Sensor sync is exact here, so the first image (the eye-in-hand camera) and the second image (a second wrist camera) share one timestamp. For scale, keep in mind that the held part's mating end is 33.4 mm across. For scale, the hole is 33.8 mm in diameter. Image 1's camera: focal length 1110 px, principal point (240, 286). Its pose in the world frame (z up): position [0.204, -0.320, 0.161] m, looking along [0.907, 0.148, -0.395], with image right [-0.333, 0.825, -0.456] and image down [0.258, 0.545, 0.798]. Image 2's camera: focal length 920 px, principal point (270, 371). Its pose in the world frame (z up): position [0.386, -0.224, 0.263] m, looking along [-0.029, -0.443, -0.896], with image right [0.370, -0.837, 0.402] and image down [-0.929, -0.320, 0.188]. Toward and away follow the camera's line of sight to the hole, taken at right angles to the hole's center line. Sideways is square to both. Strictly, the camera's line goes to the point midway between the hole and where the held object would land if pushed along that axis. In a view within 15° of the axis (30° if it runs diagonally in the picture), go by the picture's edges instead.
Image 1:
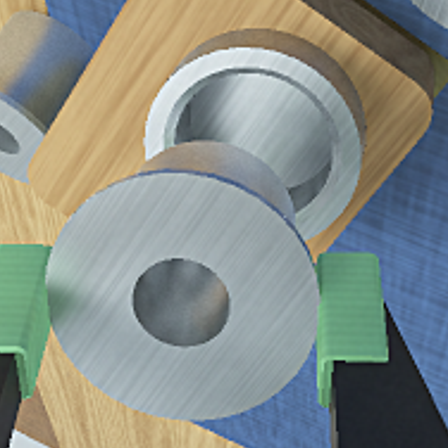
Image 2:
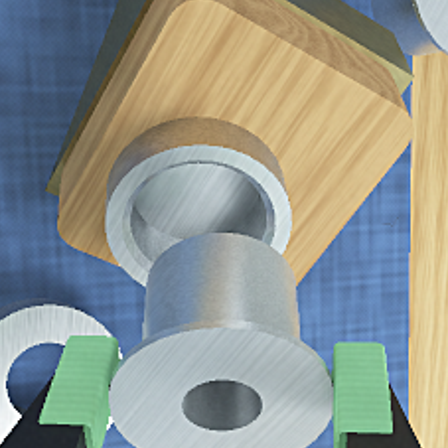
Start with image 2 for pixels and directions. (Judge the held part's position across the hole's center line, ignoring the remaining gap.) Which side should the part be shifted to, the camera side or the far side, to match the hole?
The far side, 2.6 mm.
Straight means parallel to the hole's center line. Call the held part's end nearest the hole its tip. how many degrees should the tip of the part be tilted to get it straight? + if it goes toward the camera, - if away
-4°
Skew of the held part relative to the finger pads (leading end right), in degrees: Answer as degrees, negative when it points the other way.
-4
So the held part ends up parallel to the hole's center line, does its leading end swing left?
Yes
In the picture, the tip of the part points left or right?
right
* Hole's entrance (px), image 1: (251, 154)
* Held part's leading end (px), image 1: (207, 224)
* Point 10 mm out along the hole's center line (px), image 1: (242, 173)
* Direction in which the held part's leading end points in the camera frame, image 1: [0.10, -0.44, 0.89]
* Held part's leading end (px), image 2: (221, 290)
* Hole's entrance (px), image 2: (199, 227)
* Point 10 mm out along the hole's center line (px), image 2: (201, 252)
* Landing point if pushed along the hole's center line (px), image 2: (213, 217)
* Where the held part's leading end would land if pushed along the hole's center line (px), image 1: (234, 164)
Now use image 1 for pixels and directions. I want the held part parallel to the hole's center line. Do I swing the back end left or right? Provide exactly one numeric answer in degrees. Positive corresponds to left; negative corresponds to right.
2
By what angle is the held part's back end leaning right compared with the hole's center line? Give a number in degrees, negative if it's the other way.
2
